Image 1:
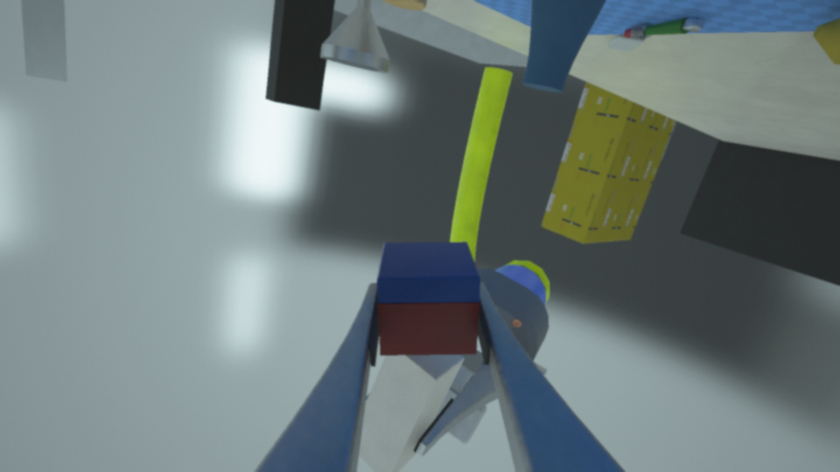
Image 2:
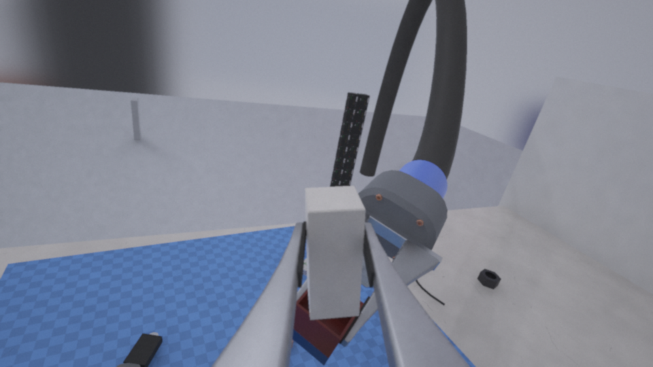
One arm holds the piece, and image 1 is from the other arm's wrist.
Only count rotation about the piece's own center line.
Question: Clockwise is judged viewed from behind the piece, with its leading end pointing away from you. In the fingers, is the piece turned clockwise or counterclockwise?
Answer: Counterclockwise

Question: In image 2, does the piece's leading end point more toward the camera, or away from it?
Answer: Away

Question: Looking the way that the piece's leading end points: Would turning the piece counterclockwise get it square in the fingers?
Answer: No

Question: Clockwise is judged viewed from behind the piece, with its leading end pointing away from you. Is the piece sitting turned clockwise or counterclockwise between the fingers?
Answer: Counterclockwise
